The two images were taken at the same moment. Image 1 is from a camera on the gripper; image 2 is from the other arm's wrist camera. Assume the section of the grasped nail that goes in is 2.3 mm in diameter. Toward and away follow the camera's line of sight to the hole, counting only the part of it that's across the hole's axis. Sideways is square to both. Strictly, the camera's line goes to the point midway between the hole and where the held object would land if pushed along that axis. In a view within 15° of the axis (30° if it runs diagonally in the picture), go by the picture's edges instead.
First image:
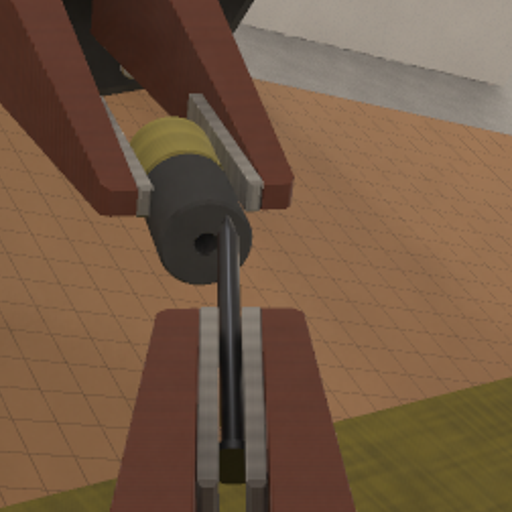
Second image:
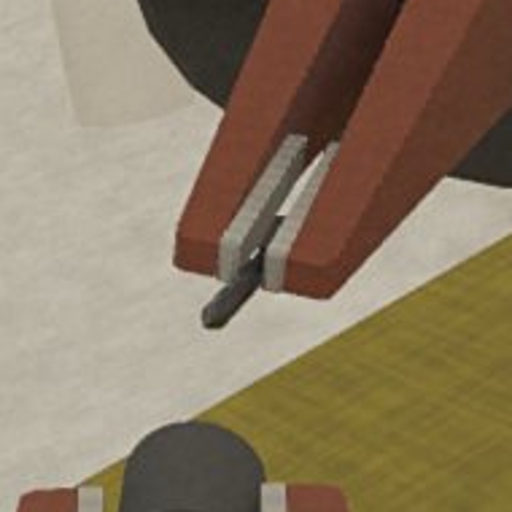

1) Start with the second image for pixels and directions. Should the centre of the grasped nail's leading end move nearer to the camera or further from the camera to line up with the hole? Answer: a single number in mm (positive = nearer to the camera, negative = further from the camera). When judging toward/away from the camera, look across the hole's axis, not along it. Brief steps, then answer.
The second image: tip at (204, 326), hole at (195, 479)
The first image: tip at (227, 215), hole at (206, 244)
Let g be the gap along the axis, d the offset away from the second image's camera, and s the offset to the right in the second image
s ≈ -0.5 mm
In the second image it looks 11.8 mm out along the axis: 0.55 g - 0.84 d = 11.8
In the first image it looks -1.9 mm out along the axis: 0.51 g + 0.81 d - 0.29 s = -1.9
Solving: g = 9.0 mm, d = -8.2 mm
So: -8.2
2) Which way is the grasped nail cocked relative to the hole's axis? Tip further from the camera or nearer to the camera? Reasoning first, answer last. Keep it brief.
Tip at (204, 326)
20 mm back along its center line: (256, 272)
If it were straight, that would be at (217, 213)
The difference has a component of 49.2 px further from the camera
At about 10.27 px/mm, that's 49.2 / 10.27 = 4.8 mm
Its back end leans asin(4.8 / 20) = 14° that way, so its tip points nearer to the camera
So: nearer
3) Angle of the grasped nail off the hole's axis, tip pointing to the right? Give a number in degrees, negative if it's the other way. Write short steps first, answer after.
Tip at (204, 326)
20 mm back along its center line: (256, 272)
If it were straight, that would be at (217, 213)
The difference has a component of 44.9 px to the right
At about 11.57 px/mm, that's 44.9 / 11.57 = 3.9 mm
Its back end leans asin(3.9 / 20) = 11° that way, so its tip points to the left
So: -11
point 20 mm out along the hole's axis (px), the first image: (246, 338)
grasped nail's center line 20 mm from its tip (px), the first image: (230, 355)
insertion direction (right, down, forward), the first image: [-0.18, -0.38, 0.91]
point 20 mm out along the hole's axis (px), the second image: (208, 348)
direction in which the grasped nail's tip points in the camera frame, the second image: [-0.27, 0.17, -0.95]
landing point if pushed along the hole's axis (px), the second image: (198, 385)
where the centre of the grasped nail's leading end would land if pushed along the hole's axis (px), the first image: (209, 178)
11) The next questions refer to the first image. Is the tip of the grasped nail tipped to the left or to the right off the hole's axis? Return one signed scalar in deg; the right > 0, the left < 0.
15
